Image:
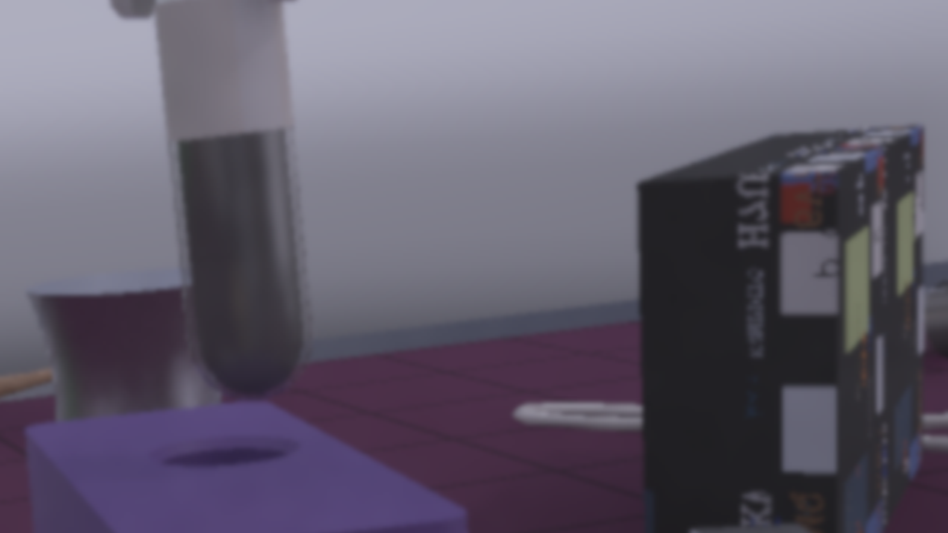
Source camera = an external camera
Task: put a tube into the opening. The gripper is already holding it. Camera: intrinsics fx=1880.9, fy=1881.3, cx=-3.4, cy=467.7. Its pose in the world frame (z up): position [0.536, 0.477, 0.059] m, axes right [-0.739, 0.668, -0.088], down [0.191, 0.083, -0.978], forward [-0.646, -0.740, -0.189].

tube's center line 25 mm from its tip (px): (241, 241)
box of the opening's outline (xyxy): [158, 437, 289, 464]
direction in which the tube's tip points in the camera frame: [0.12, 0.98, 0.15]
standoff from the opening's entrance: 10.8 mm
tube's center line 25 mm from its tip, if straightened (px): (246, 241)
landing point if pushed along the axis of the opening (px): (260, 464)

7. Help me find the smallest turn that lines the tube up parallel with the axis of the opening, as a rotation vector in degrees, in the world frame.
[-3, 0, 0]

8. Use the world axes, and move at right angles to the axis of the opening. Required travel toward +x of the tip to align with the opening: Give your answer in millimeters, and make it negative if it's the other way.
-6.5

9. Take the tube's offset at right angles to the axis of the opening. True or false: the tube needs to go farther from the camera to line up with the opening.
True

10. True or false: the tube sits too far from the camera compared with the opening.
False

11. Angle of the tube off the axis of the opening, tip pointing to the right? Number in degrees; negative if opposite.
2

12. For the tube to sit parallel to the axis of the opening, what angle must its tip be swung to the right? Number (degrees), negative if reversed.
-2
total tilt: 3°
